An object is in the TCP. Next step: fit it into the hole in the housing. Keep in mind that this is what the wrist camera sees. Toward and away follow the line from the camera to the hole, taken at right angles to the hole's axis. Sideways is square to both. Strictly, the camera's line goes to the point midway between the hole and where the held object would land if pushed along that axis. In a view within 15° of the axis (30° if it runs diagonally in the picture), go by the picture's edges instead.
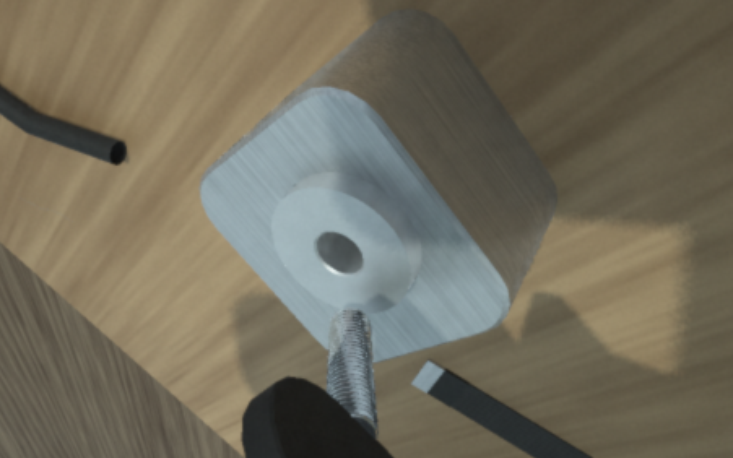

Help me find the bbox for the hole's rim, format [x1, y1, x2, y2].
[315, 233, 361, 275]
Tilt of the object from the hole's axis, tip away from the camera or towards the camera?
away
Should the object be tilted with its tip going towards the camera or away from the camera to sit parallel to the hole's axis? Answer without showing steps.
towards
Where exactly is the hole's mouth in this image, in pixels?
[338, 254]
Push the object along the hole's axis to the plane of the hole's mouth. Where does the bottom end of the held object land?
[359, 311]
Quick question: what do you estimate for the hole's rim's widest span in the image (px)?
52 px
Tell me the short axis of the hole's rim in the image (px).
34 px
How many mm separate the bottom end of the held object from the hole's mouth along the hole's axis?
3.1 mm
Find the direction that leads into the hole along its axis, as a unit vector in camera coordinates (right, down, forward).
[0.45, -0.65, 0.61]
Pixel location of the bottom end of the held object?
[350, 325]
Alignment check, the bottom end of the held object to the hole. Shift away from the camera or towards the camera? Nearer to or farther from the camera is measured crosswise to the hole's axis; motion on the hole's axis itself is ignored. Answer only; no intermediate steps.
towards
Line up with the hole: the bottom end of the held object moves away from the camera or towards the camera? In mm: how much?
towards, 7.3 mm
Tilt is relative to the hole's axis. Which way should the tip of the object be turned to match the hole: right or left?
Right
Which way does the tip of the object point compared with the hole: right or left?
Left
